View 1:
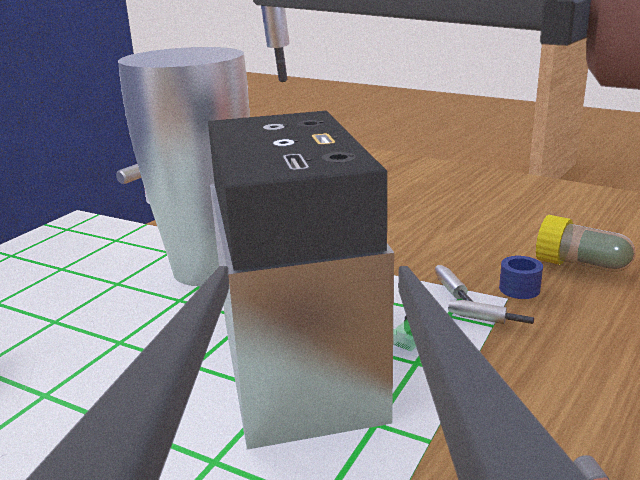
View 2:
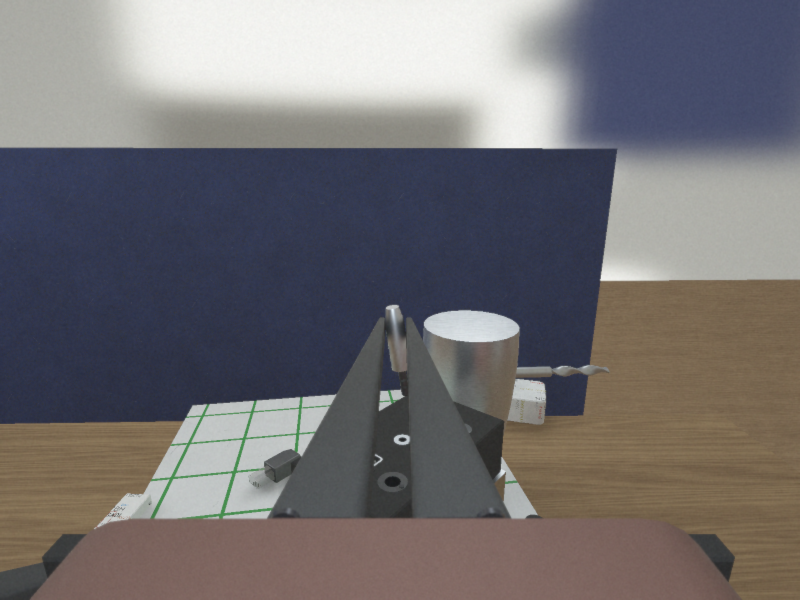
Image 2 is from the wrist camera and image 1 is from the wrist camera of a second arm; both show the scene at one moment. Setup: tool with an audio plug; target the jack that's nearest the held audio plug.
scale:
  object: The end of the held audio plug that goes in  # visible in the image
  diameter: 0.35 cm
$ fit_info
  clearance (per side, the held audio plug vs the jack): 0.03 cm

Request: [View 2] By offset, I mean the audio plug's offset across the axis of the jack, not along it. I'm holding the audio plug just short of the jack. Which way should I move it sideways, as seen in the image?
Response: Left.

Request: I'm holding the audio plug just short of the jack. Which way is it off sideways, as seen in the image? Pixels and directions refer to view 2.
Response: Right.

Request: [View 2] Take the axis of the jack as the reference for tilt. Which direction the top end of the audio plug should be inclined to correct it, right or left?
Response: It should be inclined to the right.

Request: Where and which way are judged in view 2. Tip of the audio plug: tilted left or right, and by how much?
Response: Right by 8°
